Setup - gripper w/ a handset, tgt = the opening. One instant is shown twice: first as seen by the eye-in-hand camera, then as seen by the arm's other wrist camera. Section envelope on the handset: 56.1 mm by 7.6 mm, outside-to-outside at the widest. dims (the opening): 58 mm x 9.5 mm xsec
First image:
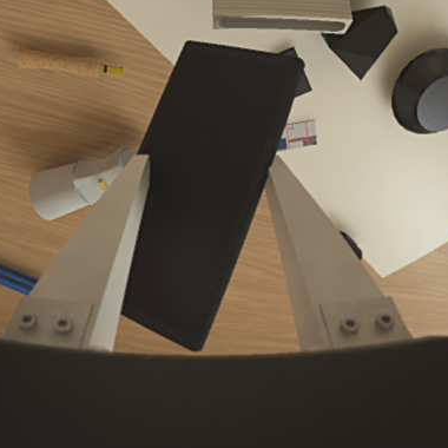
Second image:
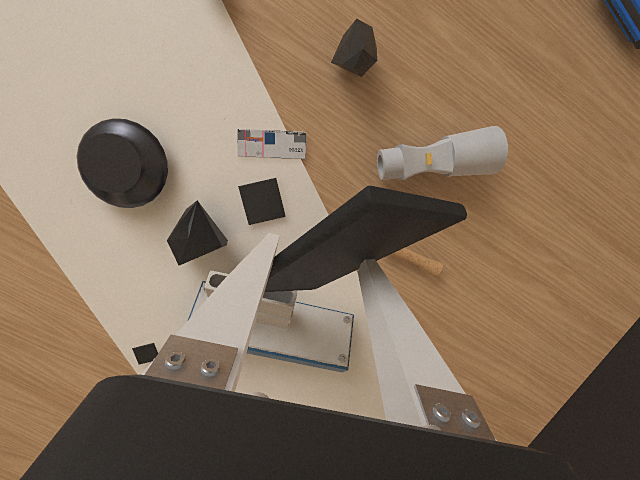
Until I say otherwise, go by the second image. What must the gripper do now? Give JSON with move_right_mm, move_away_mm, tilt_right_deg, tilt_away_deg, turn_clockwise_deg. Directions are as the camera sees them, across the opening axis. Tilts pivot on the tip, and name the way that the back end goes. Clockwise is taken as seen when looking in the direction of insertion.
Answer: {"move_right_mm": -18.1, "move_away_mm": -0.2, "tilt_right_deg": -21, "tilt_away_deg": 1, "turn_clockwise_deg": 22}
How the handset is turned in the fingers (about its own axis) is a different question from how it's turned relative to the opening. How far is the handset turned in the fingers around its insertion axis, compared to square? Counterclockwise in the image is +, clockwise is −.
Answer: 22°
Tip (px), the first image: [242, 51]
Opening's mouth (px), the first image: [282, 24]
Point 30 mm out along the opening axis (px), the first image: [287, 86]
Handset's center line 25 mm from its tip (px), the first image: [222, 102]
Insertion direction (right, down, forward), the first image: [0.00, -0.97, 0.23]
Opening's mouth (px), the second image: [252, 288]
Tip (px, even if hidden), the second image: [280, 285]
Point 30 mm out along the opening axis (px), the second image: [253, 272]
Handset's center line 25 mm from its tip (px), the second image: [299, 275]
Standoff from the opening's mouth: 13.0 mm
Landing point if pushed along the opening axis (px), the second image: [278, 292]
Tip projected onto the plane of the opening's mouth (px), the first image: [241, 24]
